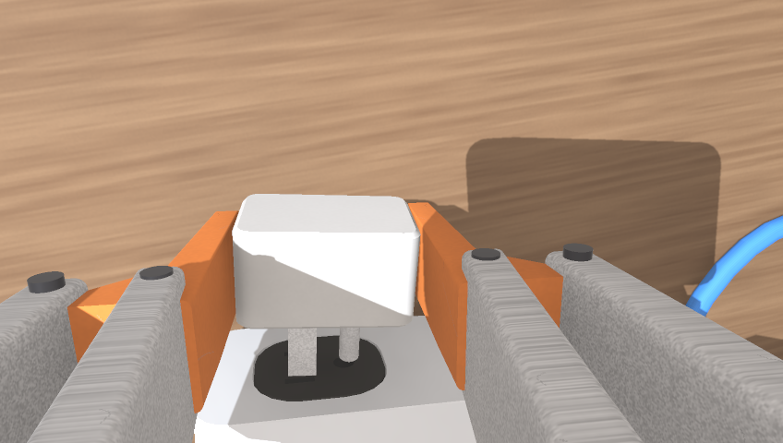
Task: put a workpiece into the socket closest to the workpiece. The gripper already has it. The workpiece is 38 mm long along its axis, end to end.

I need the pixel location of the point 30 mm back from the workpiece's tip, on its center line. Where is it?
(327, 244)

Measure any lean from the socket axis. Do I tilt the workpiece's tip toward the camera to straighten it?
Yes.

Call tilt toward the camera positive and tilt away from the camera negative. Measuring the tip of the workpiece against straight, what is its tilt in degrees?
-6°

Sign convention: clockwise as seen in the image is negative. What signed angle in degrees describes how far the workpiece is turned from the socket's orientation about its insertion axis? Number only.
-4

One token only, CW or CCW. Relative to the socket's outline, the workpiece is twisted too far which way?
CW

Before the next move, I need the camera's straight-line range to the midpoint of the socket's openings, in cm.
14.2 cm

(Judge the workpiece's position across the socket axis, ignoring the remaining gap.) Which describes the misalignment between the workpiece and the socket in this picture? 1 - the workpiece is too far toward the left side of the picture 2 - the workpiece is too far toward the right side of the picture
2

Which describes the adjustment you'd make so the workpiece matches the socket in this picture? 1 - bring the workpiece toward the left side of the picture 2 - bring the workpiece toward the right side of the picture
1

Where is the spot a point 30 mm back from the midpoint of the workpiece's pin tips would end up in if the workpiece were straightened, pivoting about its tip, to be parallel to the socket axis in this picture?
(321, 239)

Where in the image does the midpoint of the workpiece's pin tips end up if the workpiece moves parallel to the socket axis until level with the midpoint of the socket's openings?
(324, 367)

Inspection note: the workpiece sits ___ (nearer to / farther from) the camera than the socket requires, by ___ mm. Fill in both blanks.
Nearer to, 1.6 mm

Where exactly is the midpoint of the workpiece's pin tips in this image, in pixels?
(324, 357)

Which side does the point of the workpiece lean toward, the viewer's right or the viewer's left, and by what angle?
The viewer's left, 2°

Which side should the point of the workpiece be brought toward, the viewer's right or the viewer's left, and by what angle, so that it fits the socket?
The viewer's right, 2°

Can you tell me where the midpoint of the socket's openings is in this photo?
(319, 364)
